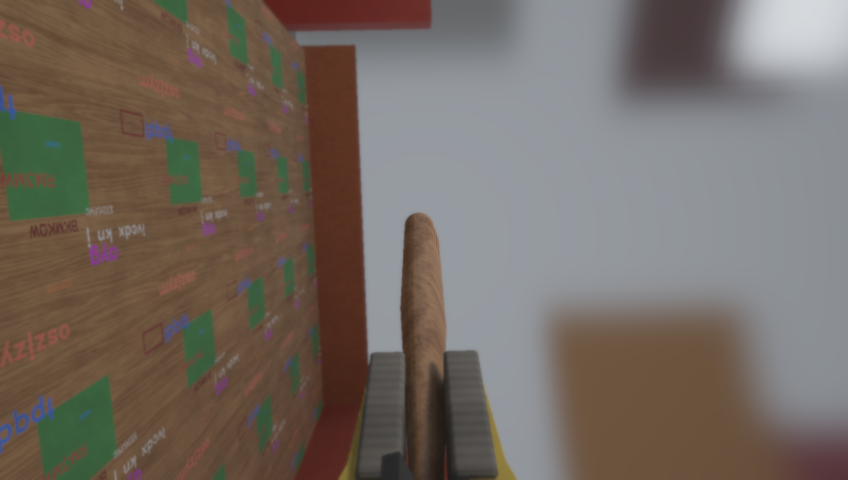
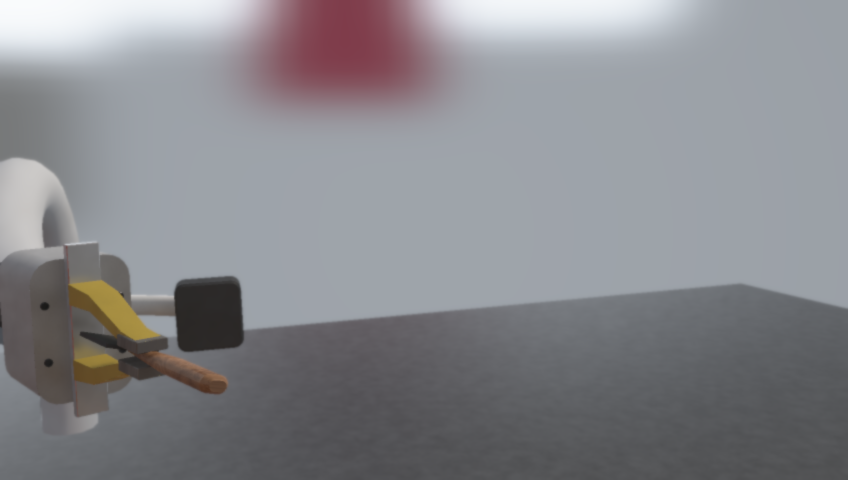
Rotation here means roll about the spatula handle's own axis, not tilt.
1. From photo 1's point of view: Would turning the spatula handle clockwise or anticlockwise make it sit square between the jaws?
Clockwise
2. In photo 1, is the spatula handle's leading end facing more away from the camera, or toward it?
Away
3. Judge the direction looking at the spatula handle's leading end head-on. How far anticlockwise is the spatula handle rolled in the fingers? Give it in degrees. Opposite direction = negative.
-17.8
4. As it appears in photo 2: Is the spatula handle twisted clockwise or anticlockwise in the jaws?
Clockwise
